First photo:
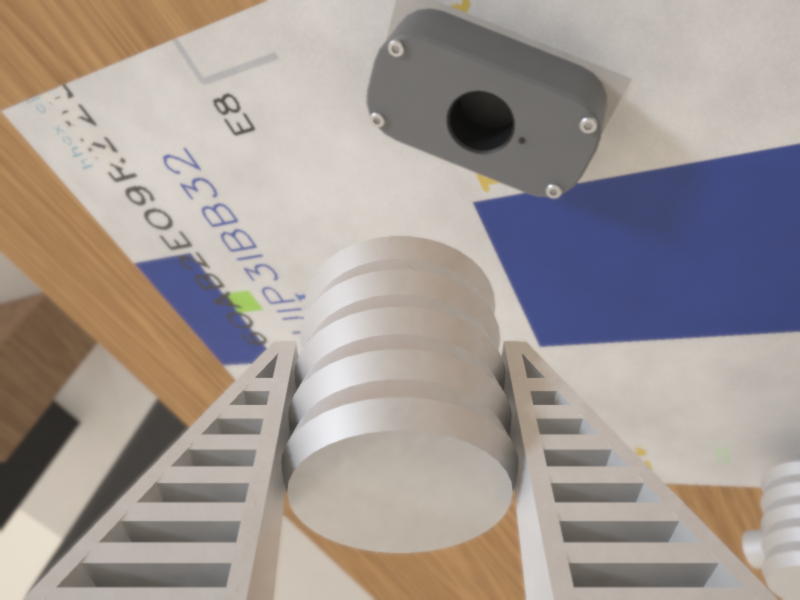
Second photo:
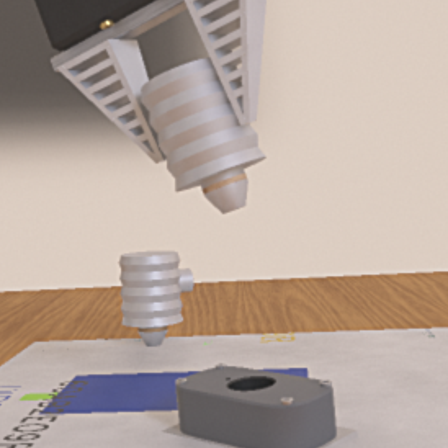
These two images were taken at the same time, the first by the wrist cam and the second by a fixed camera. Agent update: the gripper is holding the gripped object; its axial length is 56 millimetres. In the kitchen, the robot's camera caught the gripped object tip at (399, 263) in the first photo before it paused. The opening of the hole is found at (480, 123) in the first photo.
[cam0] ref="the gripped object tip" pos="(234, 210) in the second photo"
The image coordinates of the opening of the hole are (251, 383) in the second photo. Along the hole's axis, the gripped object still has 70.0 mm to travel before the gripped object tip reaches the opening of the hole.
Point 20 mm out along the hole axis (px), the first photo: (463, 160)
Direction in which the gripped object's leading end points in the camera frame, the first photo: [0.00, -0.68, 0.73]
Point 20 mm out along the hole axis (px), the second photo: (246, 334)
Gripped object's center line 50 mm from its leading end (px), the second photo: (188, 88)
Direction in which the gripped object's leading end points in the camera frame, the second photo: [0.35, 0.93, -0.02]
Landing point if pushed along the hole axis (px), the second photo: (251, 387)
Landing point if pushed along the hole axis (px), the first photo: (473, 108)
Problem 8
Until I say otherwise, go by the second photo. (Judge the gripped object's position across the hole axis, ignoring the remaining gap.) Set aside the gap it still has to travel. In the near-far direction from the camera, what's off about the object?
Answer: It's too near the camera.
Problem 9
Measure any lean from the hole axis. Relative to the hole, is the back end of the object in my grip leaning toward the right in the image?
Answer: No
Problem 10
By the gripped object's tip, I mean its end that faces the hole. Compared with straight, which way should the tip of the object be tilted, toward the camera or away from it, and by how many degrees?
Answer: Away from the camera, 8°
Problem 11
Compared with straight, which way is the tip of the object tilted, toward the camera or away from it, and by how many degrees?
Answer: Toward the camera, 8°
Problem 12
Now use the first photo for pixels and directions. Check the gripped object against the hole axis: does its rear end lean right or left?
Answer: Right
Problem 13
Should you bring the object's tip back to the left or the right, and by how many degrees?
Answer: The right, 16°
